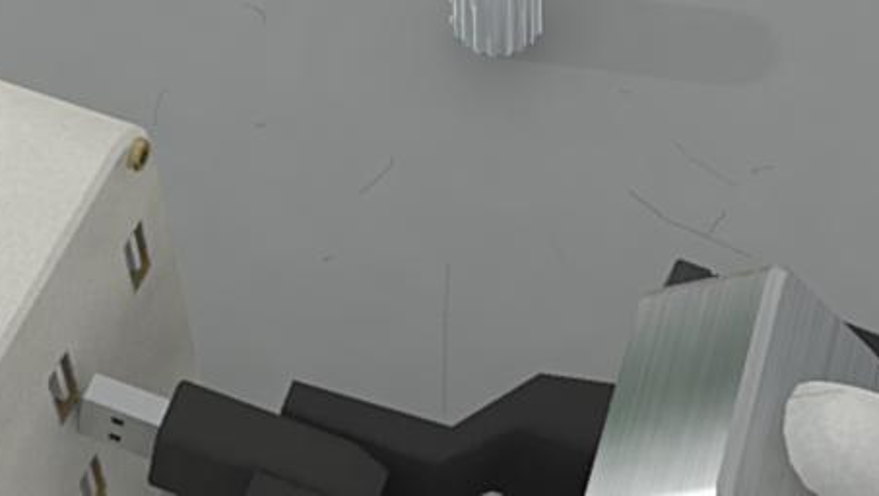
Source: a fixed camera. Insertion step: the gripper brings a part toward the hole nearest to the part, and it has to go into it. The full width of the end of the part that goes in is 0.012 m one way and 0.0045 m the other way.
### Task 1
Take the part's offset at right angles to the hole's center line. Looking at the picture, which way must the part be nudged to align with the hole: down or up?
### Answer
Up
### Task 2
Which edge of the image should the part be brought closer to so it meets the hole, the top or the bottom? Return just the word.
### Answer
top
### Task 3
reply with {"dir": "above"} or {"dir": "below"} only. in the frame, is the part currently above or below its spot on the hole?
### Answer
{"dir": "below"}
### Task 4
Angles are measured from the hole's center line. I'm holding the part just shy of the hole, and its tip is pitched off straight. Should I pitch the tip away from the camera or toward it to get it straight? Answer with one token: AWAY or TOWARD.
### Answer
AWAY
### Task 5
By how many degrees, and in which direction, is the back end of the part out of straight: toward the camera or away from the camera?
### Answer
13°, away from the camera
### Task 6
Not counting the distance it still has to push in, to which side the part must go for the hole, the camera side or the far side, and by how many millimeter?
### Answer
To the camera side, 6 mm.
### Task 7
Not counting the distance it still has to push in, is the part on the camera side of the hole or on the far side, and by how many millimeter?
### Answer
On the far side, 6 mm.
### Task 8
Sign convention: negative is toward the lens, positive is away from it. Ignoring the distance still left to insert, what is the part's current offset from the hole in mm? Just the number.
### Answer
6
